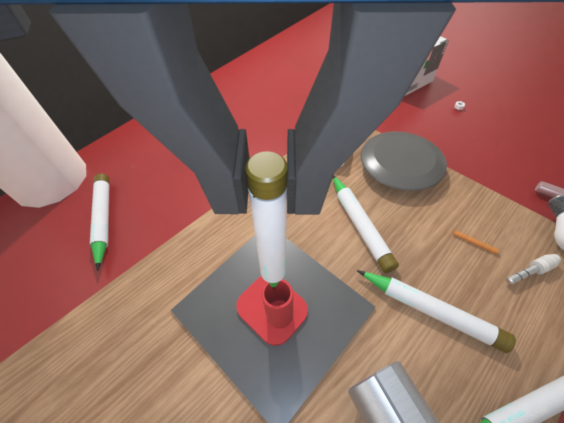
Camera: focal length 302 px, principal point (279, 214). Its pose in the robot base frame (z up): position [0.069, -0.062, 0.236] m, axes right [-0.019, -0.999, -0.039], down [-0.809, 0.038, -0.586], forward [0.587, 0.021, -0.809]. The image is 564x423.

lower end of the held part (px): (273, 287)
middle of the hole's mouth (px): (277, 292)
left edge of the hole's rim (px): (264, 294)
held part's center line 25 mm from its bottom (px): (272, 271)
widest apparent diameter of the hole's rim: 26 px
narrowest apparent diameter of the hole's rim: 25 px
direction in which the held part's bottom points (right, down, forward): [0.01, 0.56, 0.83]
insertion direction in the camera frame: [0.04, 0.59, 0.81]
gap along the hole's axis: 1 mm
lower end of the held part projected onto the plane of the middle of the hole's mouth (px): (274, 288)
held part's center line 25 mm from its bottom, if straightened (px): (271, 270)
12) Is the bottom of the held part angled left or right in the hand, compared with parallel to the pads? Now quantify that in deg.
0°
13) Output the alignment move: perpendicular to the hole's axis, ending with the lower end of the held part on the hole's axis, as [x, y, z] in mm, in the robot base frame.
[-3.1, -2.0, 0.0]
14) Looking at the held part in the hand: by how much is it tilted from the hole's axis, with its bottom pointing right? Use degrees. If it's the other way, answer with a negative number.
-2
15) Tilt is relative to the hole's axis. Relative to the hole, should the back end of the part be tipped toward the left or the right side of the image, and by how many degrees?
Toward the left side, 2 degrees
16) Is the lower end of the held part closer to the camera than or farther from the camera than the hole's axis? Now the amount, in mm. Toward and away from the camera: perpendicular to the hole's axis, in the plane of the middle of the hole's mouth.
3 mm farther
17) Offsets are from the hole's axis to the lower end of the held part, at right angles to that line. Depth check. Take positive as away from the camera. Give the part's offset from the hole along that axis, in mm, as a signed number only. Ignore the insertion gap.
+3
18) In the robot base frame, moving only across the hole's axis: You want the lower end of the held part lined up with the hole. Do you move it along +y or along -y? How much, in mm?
2 mm -y
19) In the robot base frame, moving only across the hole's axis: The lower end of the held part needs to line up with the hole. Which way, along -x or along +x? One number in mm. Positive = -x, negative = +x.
3
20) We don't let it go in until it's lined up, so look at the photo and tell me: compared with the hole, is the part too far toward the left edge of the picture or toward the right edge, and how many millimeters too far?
Toward the left edge, 2 mm
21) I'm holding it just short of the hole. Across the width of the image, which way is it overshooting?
To the left.
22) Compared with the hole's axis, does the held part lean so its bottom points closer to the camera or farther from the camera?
farther
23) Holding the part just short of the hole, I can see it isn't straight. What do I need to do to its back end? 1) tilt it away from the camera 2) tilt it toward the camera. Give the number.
1
